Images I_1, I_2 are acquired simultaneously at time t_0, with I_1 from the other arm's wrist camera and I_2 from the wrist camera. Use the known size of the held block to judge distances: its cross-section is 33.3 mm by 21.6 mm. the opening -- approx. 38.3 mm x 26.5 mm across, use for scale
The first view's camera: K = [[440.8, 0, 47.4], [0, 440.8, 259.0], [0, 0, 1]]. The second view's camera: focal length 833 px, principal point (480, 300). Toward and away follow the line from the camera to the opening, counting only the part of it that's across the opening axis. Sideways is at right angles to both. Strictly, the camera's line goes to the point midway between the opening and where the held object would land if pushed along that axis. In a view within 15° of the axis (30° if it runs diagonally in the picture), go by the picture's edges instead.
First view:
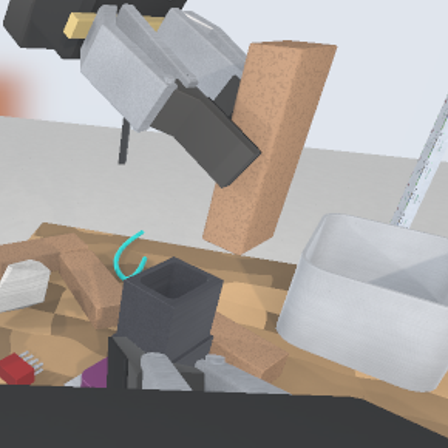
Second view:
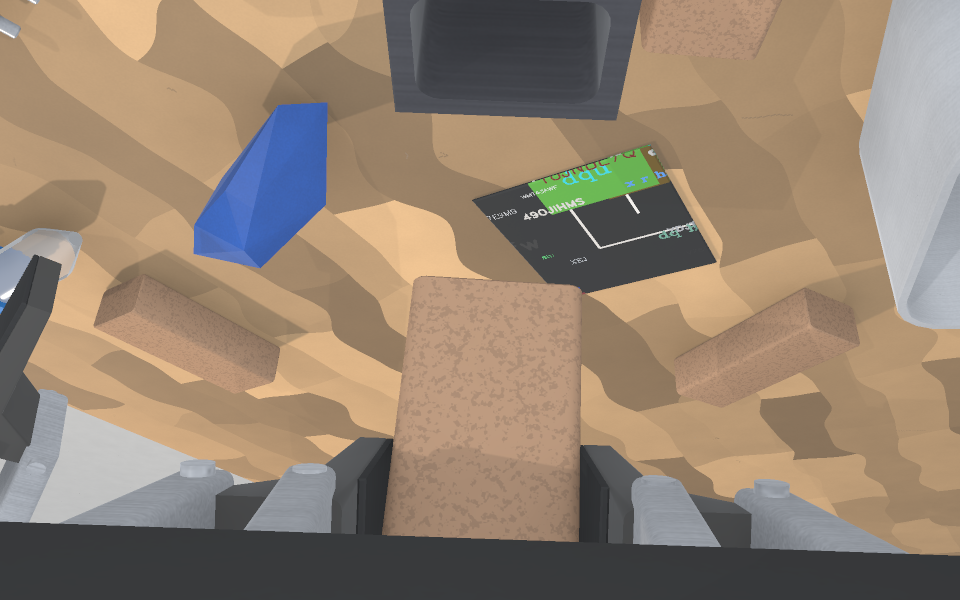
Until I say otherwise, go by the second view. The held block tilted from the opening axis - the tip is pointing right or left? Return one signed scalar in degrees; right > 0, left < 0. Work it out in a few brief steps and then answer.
Tip at (496, 305)
30 mm back along its center line: (487, 444)
If it were straight, that would be at (491, 443)
The difference has a component of 3.8 px left
At about 5.32 px/mm, that's 3.8 / 5.32 = 0.7 mm
Its tail end leans asin(0.7 / 30) = 1° that way, so its tip points right
So: +1
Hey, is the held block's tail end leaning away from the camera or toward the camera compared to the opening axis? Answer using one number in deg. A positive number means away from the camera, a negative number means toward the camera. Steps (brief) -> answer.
Tip at (496, 305)
30 mm back along its center line: (487, 444)
If it were straight, that would be at (491, 443)
The difference has a component of 1.9 px away from the camera
At about 1.92 px/mm, that's 1.9 / 1.92 = 1.0 mm
Its tail end leans asin(1.0 / 30) = 2° that way, so its tip points toward the camera
So: +2
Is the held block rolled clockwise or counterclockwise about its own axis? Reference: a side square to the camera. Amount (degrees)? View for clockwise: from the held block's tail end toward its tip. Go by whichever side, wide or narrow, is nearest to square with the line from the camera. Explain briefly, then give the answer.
Across its tip, its midline runs from (418, 300) to (575, 310)
Square to the camera, that would run from (418, 299) to (575, 310)
So it's rolled about 1° counterclockwise
So: counterclockwise, 1°
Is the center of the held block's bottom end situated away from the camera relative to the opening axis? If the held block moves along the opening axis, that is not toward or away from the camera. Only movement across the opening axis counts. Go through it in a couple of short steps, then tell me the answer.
The second view: tip at (496, 305), opening at (508, 53)
The first view: tip at (237, 237), opening at (174, 279)
Let g be the gap along the axis, d the offset away from the second view's camera, and s the offset to the right in the second view
s ≈ -0.3 mm
In the second view it looks 49.7 mm out along the axis: 0.68 g + 0.73 d = 49.7
In the first view it looks 26.8 mm out along the axis: 0.87 g - 0.26 d + 0.43 s = 26.8
Solving: g = 40.1 mm, d = 30.7 mm
So: yes
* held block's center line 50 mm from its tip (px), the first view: (266, 138)
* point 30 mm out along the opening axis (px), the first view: (183, 234)
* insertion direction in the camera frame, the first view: [-0.03, 0.87, 0.49]
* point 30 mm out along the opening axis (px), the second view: (503, 171)
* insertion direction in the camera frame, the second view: [0.05, -0.86, 0.51]
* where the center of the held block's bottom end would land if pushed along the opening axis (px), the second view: (502, 154)
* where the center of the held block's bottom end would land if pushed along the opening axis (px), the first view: (219, 303)
